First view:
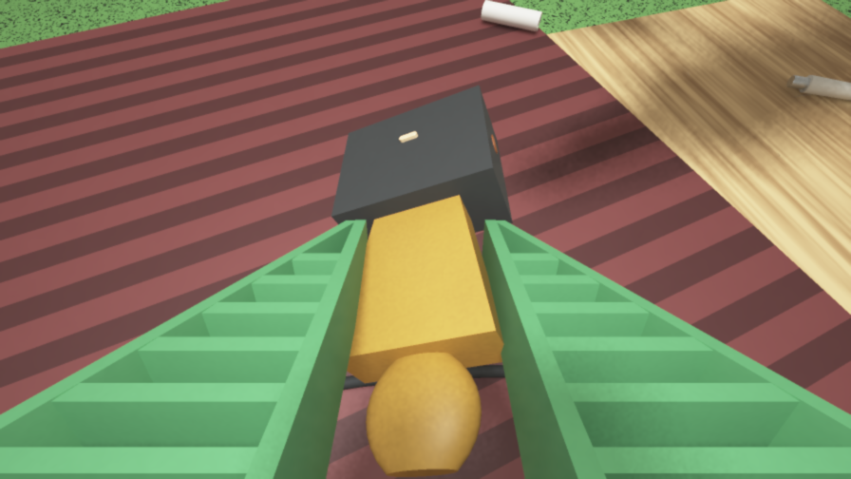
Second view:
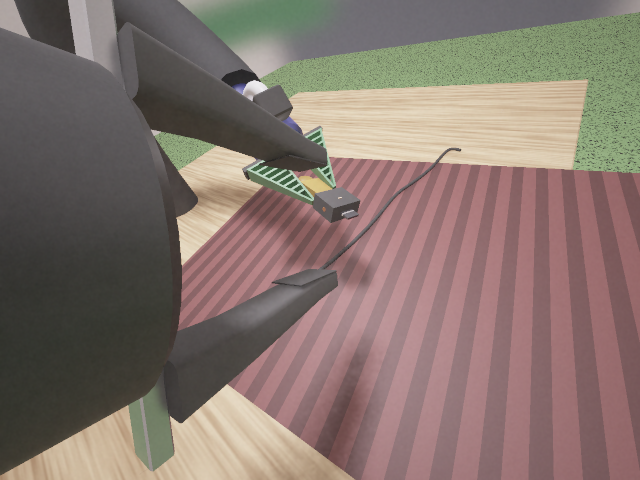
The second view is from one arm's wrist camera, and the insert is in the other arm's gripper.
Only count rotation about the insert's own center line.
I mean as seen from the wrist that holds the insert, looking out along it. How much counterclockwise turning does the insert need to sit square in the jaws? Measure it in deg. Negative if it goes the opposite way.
-22

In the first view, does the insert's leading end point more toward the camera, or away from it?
away

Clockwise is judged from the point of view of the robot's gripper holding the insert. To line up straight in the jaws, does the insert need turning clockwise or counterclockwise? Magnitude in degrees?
clockwise, 22 deg

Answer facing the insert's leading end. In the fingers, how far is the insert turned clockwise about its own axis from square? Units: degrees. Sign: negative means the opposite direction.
+22

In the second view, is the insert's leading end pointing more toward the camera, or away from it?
toward
